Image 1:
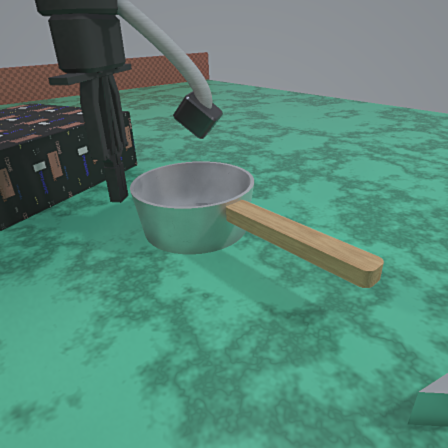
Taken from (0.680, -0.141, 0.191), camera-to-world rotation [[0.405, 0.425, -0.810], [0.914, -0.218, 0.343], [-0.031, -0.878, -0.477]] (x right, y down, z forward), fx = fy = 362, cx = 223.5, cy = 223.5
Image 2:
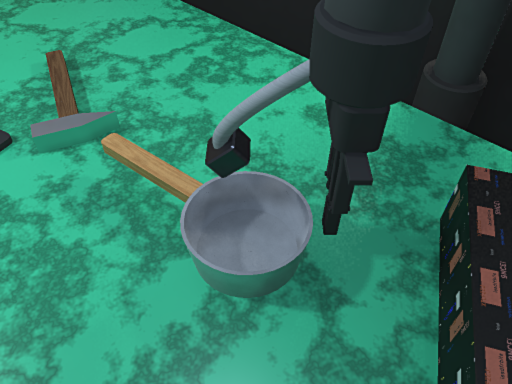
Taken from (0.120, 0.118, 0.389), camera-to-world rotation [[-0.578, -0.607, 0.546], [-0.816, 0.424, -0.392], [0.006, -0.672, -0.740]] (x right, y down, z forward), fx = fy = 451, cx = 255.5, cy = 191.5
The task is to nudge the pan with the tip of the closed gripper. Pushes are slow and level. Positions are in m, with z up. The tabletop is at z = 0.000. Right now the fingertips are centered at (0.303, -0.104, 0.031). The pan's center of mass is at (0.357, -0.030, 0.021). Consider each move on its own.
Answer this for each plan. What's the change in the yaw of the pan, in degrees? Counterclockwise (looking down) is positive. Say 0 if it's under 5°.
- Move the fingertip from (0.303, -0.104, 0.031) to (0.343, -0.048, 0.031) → 0
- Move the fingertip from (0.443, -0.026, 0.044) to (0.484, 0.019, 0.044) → 11
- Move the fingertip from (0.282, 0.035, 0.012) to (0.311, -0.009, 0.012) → 11
